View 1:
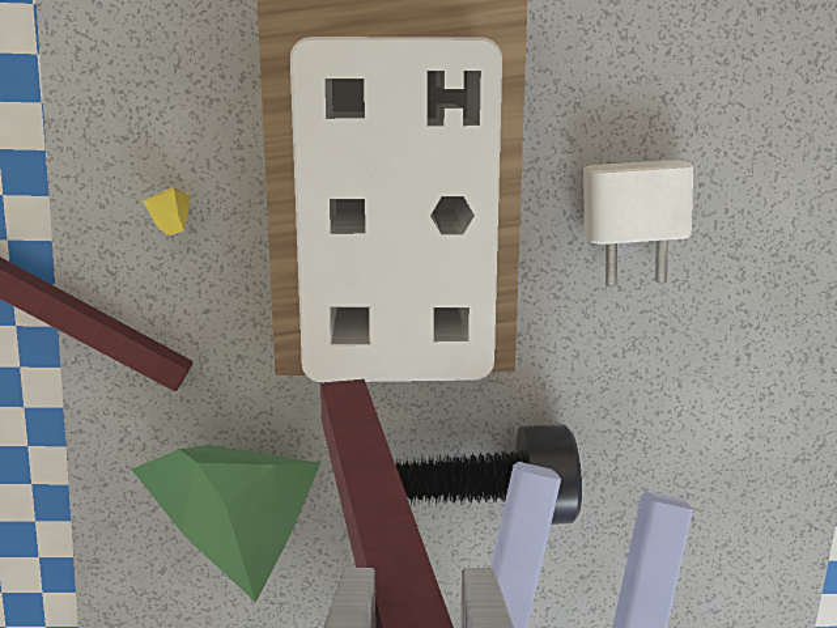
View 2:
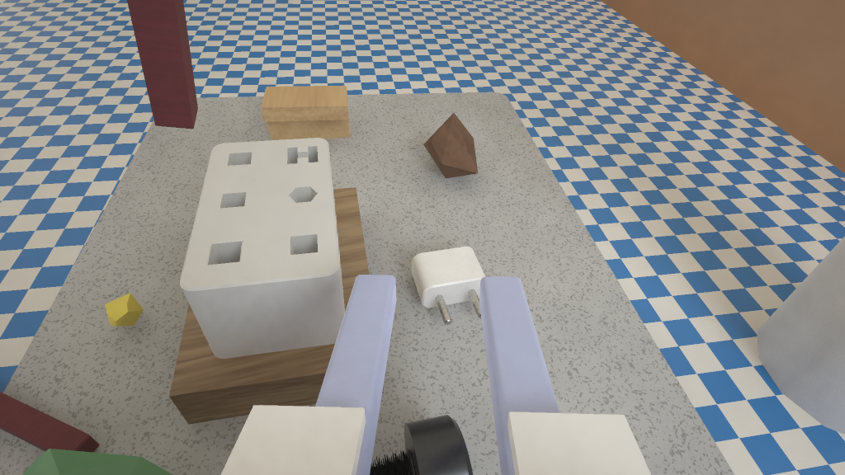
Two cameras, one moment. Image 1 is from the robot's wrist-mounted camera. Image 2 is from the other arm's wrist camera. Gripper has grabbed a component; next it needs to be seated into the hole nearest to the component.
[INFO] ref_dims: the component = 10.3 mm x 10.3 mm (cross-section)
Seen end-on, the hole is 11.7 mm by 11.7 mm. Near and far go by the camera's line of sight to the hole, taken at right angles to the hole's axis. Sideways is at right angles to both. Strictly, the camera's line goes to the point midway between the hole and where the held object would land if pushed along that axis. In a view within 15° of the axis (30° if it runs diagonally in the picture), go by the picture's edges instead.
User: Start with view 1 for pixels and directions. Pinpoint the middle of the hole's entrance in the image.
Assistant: (349, 325)
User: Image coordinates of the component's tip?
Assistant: (342, 398)
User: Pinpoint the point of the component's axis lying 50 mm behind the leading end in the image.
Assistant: (381, 530)
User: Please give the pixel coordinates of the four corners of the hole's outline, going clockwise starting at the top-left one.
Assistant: (329, 307), (369, 306), (369, 344), (330, 344)
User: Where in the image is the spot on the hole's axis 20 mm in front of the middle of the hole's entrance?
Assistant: (347, 346)
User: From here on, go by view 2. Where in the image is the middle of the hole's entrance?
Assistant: (225, 252)
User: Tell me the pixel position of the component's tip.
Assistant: (177, 118)
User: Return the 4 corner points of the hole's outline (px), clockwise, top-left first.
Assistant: (211, 243), (241, 240), (239, 261), (207, 264)
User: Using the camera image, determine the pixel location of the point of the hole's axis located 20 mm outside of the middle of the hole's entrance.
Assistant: (211, 213)
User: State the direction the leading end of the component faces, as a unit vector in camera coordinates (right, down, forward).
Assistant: [-0.25, 0.64, 0.73]
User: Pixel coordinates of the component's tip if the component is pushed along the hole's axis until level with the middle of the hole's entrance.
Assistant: (225, 252)
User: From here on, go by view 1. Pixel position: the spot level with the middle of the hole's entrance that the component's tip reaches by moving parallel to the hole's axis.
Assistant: (349, 326)
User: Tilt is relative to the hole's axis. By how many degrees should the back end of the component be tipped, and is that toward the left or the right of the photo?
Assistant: 11°, toward the left.
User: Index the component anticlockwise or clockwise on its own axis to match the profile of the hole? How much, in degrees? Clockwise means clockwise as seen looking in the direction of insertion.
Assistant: 0°
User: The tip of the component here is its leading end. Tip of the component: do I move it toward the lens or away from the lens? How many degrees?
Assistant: Away from the lens, 6°
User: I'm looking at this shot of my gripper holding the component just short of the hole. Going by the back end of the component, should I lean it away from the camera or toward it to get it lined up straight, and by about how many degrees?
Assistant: Toward the camera, 6°
